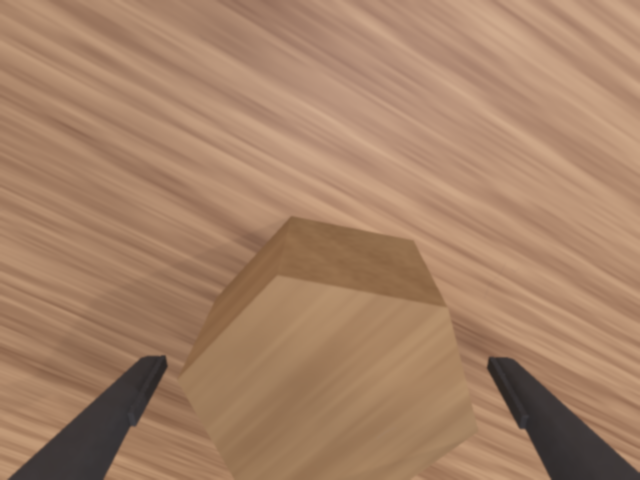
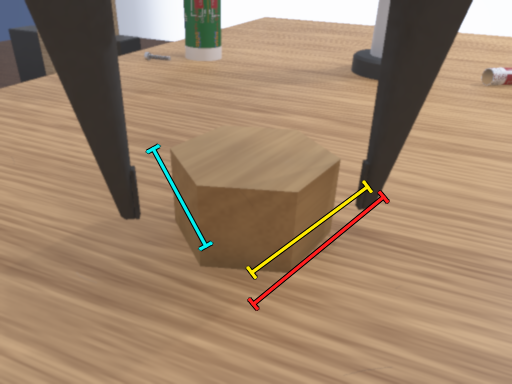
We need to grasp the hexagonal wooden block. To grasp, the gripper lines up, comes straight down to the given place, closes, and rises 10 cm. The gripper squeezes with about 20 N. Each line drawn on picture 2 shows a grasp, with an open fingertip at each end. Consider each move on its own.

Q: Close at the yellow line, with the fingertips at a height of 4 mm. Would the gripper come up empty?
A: Yes.

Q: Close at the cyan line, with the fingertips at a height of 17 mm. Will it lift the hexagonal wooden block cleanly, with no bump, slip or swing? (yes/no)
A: no
